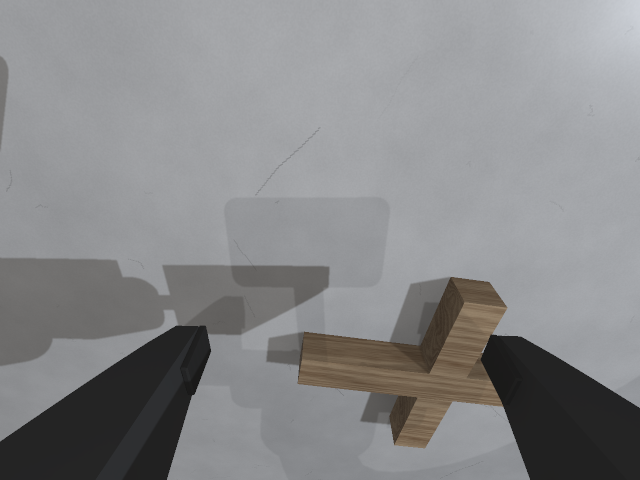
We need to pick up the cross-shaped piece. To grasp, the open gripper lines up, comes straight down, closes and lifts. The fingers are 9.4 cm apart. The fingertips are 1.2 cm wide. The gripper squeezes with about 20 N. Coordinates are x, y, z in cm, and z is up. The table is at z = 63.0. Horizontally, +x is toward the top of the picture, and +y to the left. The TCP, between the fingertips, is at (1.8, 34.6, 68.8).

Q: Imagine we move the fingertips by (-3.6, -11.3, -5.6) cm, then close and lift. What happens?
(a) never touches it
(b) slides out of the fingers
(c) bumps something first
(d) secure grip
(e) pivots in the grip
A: c

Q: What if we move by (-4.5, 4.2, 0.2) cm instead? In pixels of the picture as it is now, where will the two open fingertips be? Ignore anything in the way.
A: (123, 417) and (353, 424)
